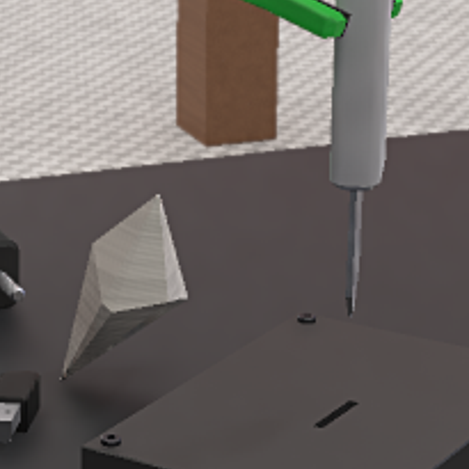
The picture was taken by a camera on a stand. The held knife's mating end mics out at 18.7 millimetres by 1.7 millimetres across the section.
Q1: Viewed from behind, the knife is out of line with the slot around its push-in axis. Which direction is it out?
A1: Counterclockwise

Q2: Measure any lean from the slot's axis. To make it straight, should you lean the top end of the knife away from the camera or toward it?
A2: away

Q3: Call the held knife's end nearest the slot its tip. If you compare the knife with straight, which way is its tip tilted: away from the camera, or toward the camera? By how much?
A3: Away from the camera, 5 degrees

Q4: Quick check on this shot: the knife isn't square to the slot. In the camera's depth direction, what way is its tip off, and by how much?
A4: Away from the camera, 5°

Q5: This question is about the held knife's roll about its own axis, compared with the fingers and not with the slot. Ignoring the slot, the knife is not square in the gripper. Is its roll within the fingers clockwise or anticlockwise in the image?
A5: Anticlockwise

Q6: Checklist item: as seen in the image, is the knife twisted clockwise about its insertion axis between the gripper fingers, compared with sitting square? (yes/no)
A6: No

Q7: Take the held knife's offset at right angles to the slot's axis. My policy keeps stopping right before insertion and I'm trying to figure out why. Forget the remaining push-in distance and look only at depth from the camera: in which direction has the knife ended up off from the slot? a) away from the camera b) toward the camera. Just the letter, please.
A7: a

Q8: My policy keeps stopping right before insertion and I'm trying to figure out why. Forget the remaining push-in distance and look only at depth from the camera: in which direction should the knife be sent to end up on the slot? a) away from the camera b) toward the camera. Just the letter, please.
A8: b

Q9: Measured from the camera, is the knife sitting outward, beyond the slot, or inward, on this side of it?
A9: Outward

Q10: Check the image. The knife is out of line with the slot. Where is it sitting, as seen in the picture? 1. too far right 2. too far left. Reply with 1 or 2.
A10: 1

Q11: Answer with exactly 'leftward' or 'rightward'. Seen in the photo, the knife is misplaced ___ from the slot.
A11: rightward

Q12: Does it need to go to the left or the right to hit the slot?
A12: left
